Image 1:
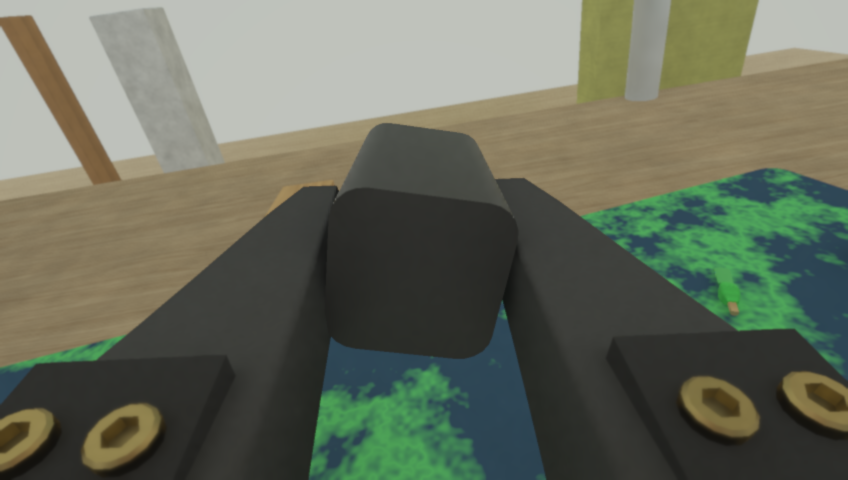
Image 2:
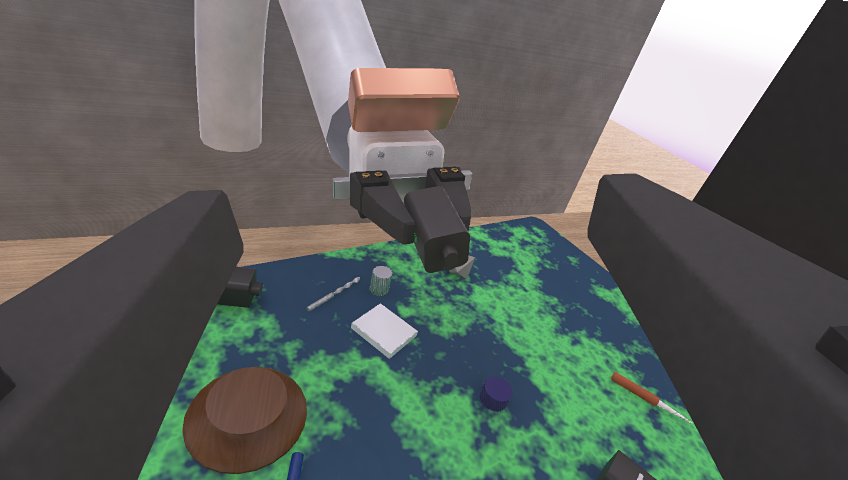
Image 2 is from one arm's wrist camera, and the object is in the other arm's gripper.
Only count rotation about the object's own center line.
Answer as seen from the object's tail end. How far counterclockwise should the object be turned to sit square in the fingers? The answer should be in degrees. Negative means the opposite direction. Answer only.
10
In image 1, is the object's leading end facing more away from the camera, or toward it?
Away
